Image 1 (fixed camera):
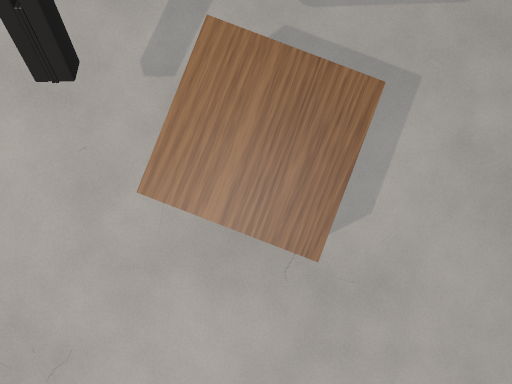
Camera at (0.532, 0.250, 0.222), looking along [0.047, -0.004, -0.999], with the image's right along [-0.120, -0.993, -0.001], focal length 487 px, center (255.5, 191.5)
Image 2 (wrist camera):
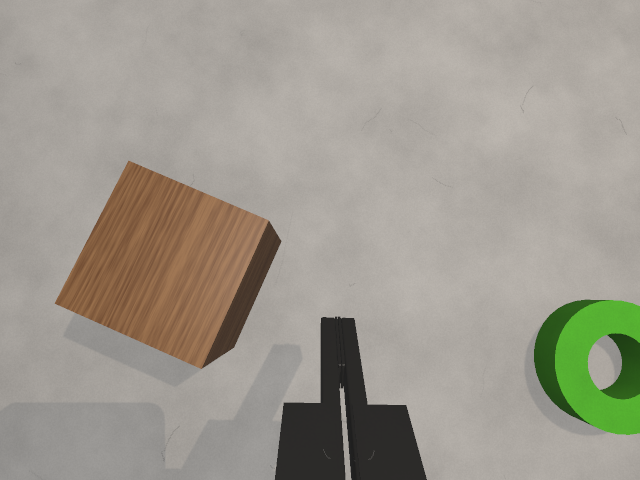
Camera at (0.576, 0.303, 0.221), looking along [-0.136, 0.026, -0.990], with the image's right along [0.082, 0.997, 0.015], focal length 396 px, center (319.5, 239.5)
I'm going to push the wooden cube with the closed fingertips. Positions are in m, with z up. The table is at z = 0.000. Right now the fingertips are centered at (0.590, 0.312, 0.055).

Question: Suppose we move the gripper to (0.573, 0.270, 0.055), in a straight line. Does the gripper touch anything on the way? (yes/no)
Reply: yes

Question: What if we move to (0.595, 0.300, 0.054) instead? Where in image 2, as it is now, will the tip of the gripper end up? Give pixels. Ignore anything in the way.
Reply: (309, 342)

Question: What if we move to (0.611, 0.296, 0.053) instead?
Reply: (303, 384)
